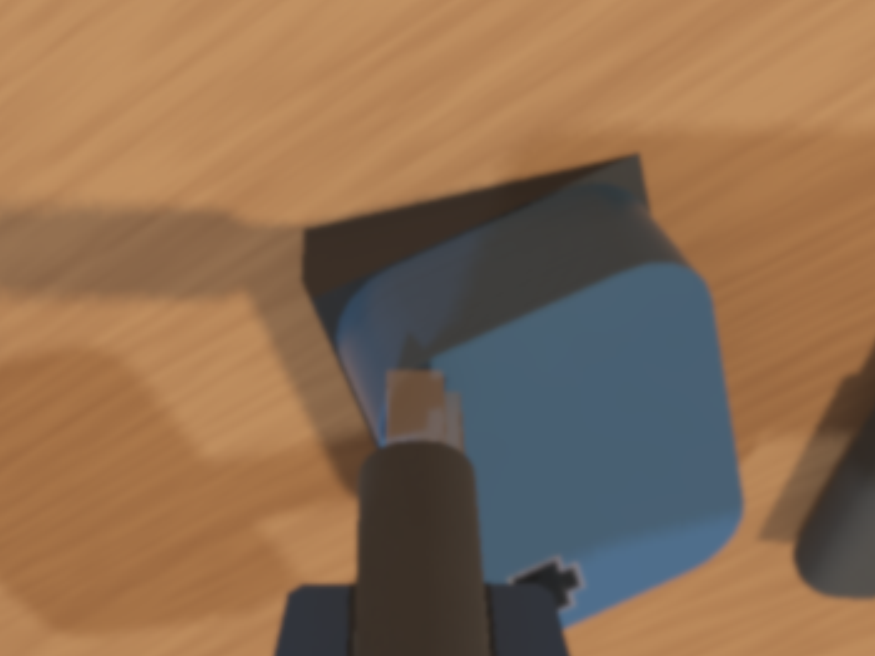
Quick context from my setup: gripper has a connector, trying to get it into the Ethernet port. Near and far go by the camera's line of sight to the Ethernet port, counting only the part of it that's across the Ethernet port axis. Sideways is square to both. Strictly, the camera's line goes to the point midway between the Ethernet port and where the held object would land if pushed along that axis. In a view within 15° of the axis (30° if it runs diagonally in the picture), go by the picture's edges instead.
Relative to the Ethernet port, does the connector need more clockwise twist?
No.

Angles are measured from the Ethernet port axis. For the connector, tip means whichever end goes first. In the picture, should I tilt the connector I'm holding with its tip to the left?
Yes

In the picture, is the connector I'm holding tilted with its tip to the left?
No

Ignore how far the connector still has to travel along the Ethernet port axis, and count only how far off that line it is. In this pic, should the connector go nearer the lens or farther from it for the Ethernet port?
Farther

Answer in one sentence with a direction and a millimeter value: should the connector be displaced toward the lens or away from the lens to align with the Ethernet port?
It should be displaced 48.9 mm away from the lens.

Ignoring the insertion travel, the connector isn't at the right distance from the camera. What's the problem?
It's too close to the camera.

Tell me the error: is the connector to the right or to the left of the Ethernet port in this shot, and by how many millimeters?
To the left, 4.0 millimeters

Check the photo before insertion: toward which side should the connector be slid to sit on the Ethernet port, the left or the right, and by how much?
The right, 4.0 mm

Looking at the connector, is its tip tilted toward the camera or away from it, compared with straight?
away

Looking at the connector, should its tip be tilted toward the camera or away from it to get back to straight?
toward
